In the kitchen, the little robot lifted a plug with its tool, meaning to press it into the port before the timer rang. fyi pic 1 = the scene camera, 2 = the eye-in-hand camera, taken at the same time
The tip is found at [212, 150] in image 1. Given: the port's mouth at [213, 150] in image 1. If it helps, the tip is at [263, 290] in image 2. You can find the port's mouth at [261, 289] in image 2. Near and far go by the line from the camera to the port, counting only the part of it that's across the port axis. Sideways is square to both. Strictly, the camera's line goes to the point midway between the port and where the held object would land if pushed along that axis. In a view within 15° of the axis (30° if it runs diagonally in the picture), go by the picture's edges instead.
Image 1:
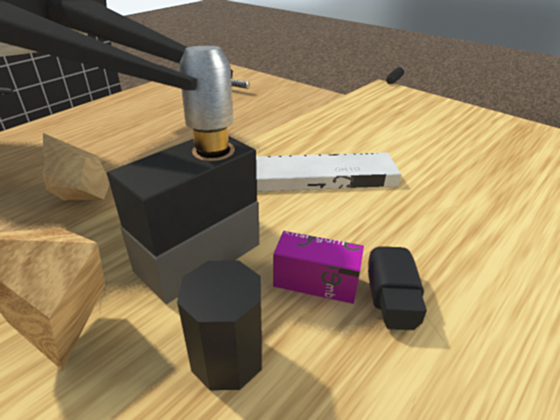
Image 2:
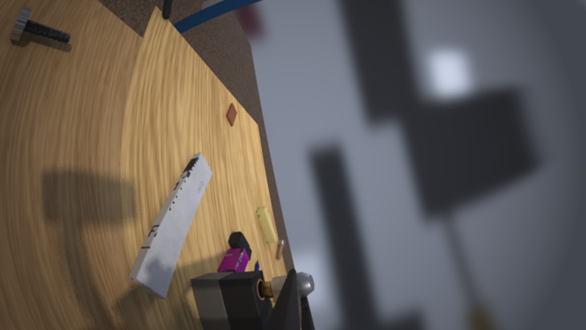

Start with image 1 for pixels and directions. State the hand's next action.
Swing the plug's rear end 7.6 degrees towards the camera, pivoting on its tip. Move the plug 1 mm right and 2 mm away from the camera. Then guide it straight in.
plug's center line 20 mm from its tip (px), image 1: [208, 109]
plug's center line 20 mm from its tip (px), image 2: [282, 287]
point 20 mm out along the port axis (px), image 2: [282, 287]
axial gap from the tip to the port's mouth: 1 mm
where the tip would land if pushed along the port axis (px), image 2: [262, 290]
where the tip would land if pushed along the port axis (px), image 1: [212, 151]
